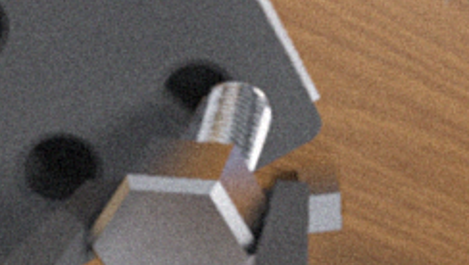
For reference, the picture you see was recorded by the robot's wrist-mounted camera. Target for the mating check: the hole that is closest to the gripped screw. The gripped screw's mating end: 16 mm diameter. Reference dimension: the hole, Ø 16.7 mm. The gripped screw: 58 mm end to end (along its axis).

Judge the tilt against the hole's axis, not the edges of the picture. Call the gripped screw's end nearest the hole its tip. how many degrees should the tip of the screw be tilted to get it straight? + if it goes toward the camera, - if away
-5°
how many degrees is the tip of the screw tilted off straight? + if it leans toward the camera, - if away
+5°
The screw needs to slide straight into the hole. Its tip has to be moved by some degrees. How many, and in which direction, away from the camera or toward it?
5 degrees, away from the camera.
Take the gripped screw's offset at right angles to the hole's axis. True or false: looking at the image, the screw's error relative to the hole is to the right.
True
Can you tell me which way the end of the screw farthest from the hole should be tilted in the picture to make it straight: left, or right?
Right
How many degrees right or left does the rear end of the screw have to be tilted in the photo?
14° right.
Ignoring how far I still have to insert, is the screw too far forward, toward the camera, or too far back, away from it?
It's too far forward.
